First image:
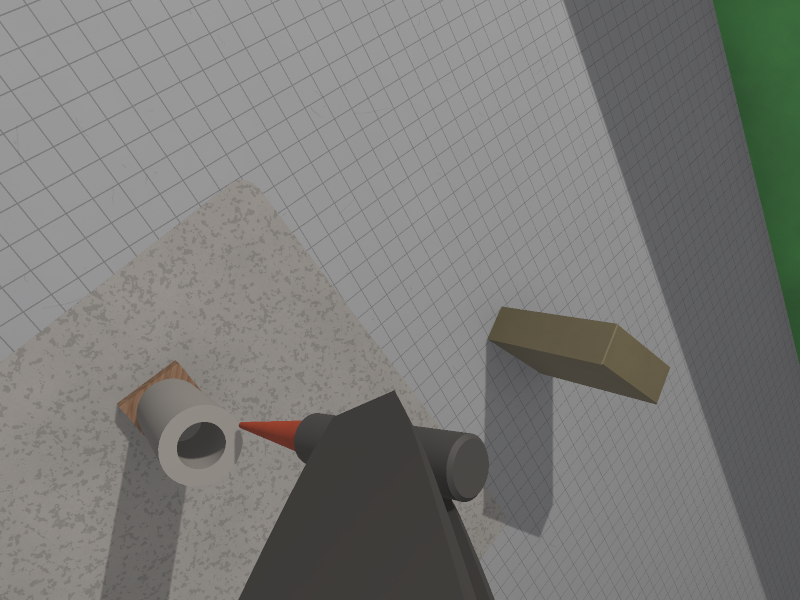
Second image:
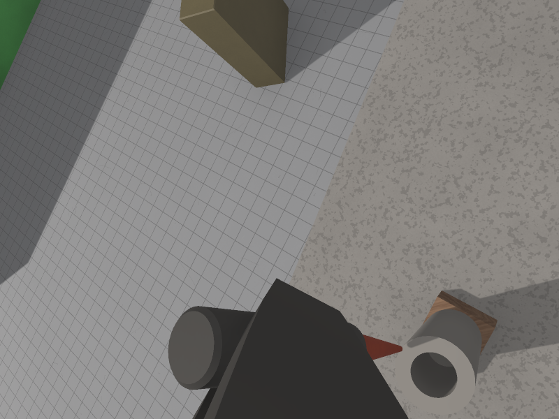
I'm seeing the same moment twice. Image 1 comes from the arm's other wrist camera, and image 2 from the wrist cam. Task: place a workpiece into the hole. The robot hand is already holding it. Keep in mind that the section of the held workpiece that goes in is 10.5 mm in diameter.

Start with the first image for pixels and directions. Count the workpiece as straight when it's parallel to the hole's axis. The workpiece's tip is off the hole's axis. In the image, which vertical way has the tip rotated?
Down

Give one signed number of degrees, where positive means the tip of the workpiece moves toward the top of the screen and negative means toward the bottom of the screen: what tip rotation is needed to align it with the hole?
4

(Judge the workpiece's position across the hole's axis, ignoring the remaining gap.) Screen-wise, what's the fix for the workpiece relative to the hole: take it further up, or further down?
Take it further down on the screen.

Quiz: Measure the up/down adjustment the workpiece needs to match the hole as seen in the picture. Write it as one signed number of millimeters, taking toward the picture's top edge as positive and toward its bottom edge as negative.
-6 mm

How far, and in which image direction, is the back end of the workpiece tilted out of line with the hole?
15° to the right

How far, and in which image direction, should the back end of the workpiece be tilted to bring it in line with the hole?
15° to the left

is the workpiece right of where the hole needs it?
yes
